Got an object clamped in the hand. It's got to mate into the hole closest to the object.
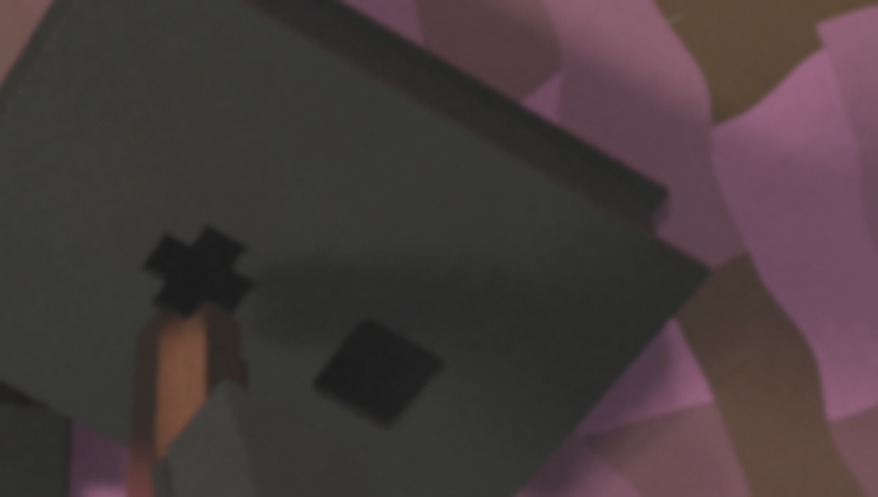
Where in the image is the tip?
(191, 348)
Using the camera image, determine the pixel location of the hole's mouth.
(199, 276)
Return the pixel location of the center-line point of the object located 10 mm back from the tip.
(191, 398)
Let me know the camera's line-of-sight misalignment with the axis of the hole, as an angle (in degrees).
31°
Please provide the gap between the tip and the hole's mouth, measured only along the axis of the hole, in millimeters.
11.5 mm
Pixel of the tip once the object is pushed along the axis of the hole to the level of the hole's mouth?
(193, 295)
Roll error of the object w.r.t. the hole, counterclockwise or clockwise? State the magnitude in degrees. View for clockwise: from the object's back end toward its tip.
clockwise, 4°
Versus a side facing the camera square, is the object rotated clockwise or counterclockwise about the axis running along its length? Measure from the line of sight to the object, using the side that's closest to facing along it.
clockwise
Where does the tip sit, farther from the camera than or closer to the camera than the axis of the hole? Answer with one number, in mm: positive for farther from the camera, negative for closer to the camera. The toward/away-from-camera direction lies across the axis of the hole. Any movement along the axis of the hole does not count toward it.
2.6
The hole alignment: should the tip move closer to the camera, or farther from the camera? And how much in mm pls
closer, 2.6 mm
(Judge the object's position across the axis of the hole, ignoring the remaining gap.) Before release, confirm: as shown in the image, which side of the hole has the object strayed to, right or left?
Left
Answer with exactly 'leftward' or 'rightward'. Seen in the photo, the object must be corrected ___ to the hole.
rightward
